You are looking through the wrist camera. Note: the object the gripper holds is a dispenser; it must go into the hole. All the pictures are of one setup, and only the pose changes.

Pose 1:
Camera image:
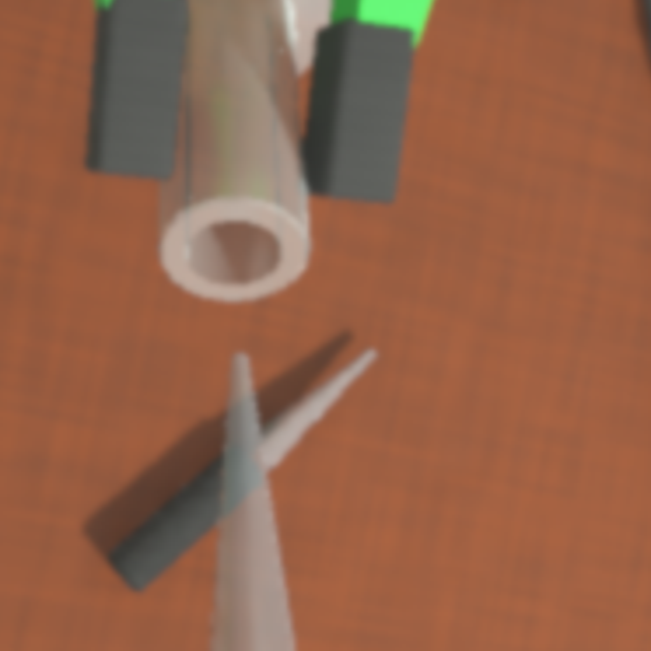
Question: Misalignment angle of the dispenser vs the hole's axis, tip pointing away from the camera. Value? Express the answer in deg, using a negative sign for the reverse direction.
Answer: -3
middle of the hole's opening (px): [233, 254]
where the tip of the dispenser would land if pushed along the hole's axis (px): [237, 293]
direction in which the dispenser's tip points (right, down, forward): [-0.04, -0.87, 0.49]

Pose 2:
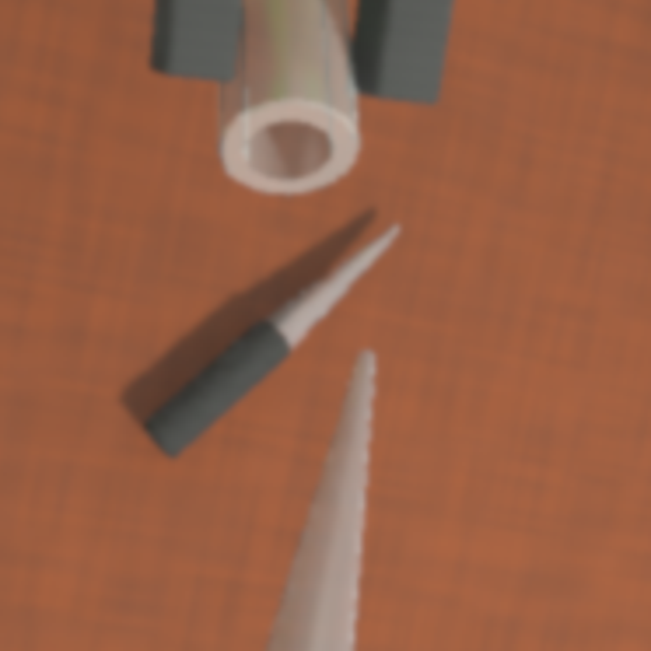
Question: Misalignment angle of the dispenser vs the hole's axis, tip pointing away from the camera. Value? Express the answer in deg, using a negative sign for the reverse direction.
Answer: 2
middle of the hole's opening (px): [288, 151]
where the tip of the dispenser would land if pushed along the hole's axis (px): [352, 147]
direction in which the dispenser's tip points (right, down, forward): [0.21, -0.87, 0.44]

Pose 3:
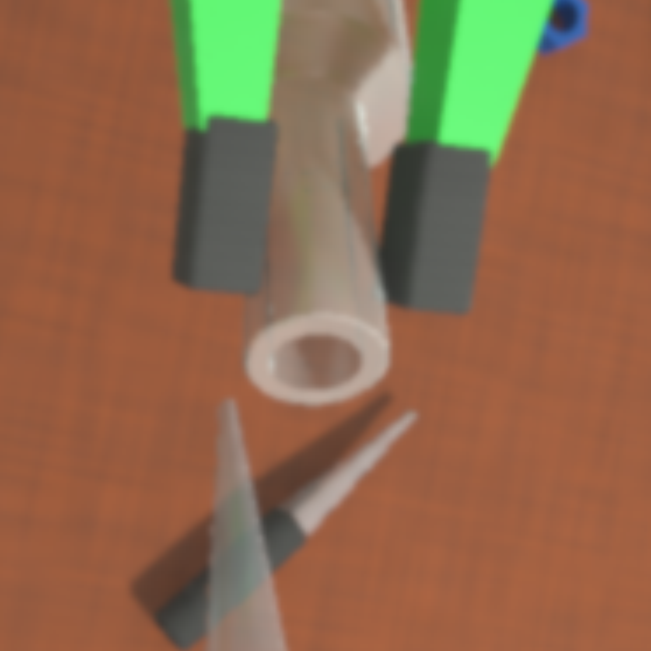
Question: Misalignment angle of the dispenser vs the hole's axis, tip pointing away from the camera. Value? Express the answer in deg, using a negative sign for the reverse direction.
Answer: 6
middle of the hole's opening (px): [316, 363]
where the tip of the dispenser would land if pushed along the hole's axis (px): [227, 391]
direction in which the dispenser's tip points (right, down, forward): [-0.06, -0.77, 0.63]
